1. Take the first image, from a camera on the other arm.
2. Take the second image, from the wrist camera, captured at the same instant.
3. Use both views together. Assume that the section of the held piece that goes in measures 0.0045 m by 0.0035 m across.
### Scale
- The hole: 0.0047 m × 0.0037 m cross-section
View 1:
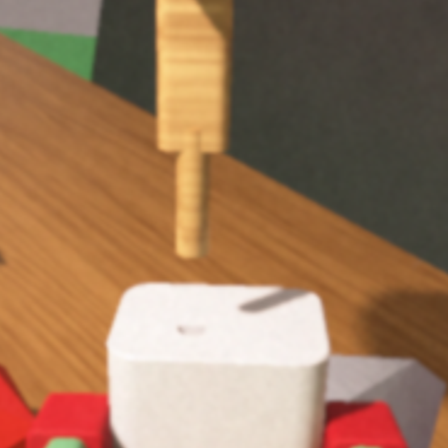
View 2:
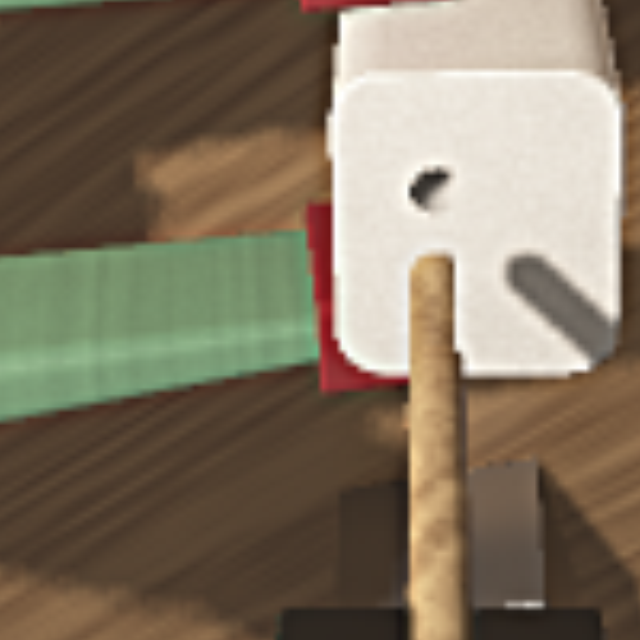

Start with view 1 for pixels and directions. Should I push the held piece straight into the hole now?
Yes. It's lined up and straight, so slide it straight in.
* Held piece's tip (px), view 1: [193, 252]
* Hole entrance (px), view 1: [192, 329]
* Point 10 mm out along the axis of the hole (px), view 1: [192, 265]
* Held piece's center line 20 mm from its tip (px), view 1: [194, 106]
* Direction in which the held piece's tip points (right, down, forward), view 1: [-0.02, 0.89, 0.45]
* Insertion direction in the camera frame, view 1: [-0.02, 0.89, 0.45]
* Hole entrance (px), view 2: [436, 191]
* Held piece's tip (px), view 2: [437, 273]
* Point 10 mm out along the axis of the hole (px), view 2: [437, 259]
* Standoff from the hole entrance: 11.9 mm
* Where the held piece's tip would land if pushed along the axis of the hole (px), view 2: [436, 191]
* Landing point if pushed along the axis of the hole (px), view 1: [192, 329]
